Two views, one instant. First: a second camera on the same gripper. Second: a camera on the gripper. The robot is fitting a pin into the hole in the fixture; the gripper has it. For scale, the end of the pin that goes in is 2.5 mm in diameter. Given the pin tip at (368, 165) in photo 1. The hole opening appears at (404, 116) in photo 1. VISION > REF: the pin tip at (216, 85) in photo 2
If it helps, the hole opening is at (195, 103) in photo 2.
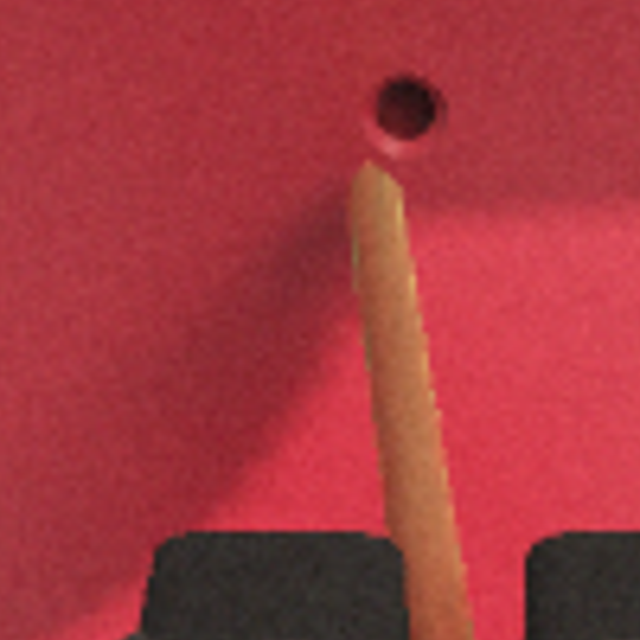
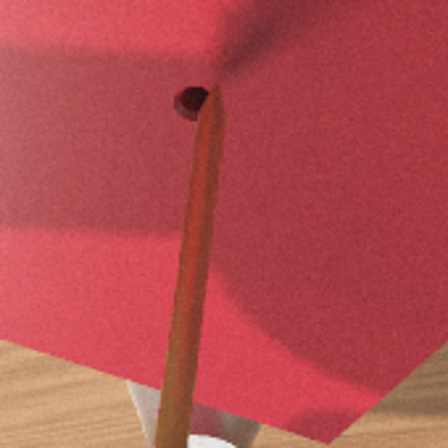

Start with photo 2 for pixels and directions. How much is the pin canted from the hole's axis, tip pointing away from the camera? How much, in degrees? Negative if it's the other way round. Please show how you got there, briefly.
Tip at (216, 85)
30 mm back along its center line: (181, 361)
If it were straight, that would be at (193, 356)
The difference has a component of 5.6 px farther from the camera
At about 8.03 px/mm, that's 5.6 / 8.03 = 0.7 mm
Its back end leans asin(0.7 / 30) = 1° that way, so its tip points closer to the camera
So: -1
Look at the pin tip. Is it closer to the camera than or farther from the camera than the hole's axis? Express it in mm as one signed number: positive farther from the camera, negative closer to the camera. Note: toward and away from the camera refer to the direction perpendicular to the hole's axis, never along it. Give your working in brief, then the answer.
Photo 2: tip at (216, 85), hole at (195, 103)
Photo 1: tip at (368, 165), hole at (404, 116)
Let g be the gap along the axis, d the offset away from photo 2's camera, and s the offset to the right in photo 2
s ≈ 1.7 mm
In photo 2 it looks -1.7 mm out along the axis: 0.65 g + 0.76 d - 0.01 s = -1.7
In photo 1 it looks 2.1 mm out along the axis: 0.38 g - 0.92 d - 0.08 s = 2.1
Solving: g = 0.2 mm, d = -2.4 mm
So: -2.4
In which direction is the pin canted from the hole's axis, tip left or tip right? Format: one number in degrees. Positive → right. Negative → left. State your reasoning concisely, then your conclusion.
Tip at (216, 85)
30 mm back along its center line: (181, 361)
If it were straight, that would be at (193, 356)
The difference has a component of 11.8 px left
At about 13.23 px/mm, that's 11.8 / 13.23 = 0.9 mm
Its back end leans asin(0.9 / 30) = 2° that way, so its tip points right
So: 2
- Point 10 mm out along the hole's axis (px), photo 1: (413, 208)
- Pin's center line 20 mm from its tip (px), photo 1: (396, 359)
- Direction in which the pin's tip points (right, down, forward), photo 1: [-0.12, -0.57, 0.82]
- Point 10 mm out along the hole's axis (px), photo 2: (188, 183)
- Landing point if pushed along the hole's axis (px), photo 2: (216, 84)
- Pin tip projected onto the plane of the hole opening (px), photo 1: (368, 163)
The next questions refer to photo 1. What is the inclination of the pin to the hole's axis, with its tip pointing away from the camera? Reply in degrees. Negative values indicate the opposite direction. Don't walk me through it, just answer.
1
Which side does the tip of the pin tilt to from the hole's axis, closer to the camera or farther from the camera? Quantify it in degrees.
1° farther
